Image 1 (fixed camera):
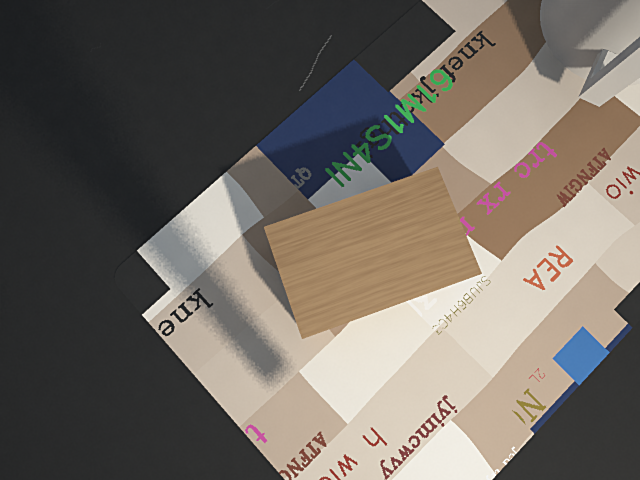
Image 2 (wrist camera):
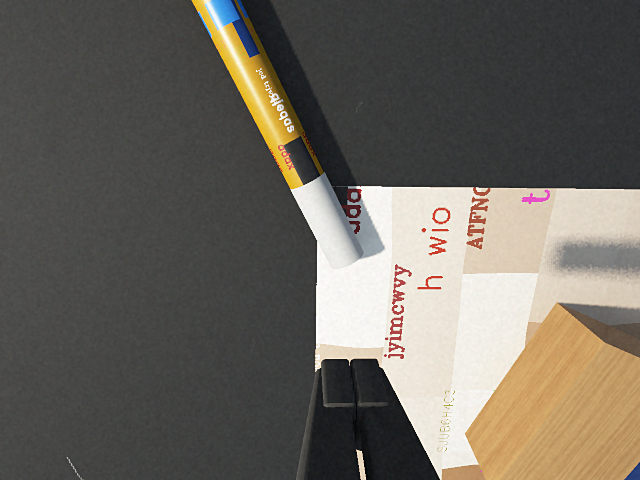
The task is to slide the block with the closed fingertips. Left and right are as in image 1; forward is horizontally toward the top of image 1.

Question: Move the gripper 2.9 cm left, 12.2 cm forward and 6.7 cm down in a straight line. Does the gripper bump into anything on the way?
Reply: Yes
